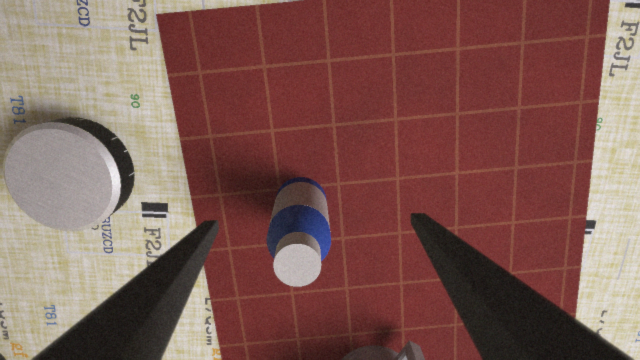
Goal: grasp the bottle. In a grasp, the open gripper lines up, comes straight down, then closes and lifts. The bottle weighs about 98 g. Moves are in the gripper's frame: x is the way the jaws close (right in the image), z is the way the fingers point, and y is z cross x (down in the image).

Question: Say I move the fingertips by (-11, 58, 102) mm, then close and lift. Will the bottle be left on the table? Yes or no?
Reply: No

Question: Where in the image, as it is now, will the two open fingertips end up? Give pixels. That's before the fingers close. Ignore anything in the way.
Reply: (245, 247) and (352, 243)

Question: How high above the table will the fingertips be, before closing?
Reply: 91 mm

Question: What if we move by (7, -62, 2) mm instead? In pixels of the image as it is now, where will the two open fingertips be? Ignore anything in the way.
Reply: (220, 38) and (436, 32)

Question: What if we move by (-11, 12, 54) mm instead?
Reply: (222, 203) and (361, 198)

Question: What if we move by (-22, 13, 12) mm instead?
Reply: (171, 244) and (346, 238)

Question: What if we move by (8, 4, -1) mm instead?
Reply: (242, 235) and (433, 228)

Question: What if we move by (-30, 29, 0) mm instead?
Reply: (146, 300) and (329, 293)

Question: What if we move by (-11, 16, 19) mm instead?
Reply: (206, 243) and (372, 237)

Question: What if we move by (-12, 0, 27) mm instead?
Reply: (204, 199) and (367, 194)
